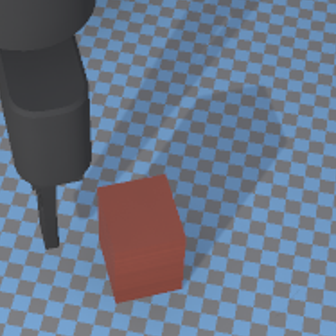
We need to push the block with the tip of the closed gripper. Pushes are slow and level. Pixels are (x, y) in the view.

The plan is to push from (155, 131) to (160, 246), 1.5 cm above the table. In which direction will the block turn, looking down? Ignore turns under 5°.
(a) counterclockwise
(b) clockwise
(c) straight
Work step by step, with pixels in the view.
In the view, it goes mostly down.
The center of mass is at (140, 239). Projected to the push's height, it's at (140, 248).
The push's line passes right of the center of mass.
Pushing down, right of the center of mass, turns it clockwise.
Answer: b
